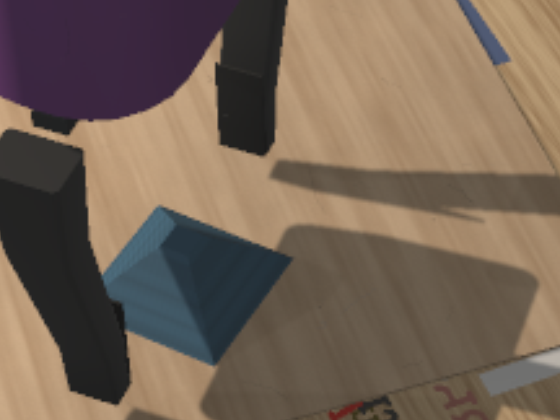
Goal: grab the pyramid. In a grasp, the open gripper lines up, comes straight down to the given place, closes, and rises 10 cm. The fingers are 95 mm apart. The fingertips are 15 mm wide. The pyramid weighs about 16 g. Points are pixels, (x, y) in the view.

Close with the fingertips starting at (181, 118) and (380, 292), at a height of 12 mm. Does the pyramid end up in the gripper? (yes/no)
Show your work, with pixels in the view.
Way in: clear.
Between the pads: nothing. They close 10 mm short of it.
Answer: no
